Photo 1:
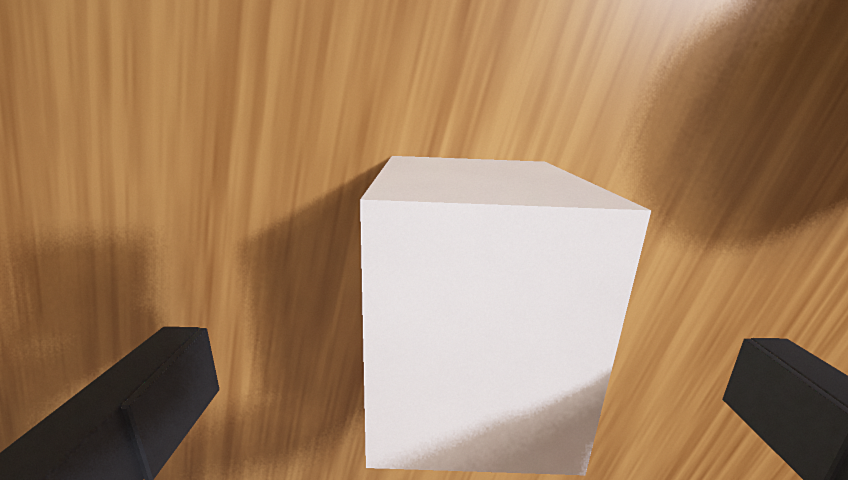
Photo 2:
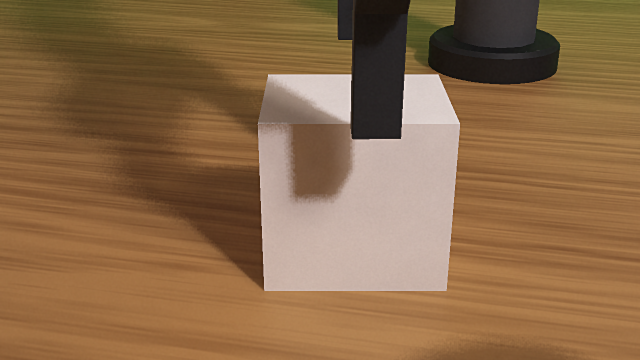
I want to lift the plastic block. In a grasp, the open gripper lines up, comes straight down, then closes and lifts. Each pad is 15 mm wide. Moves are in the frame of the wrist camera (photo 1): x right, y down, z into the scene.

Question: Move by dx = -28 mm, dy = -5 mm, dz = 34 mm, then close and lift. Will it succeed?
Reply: No
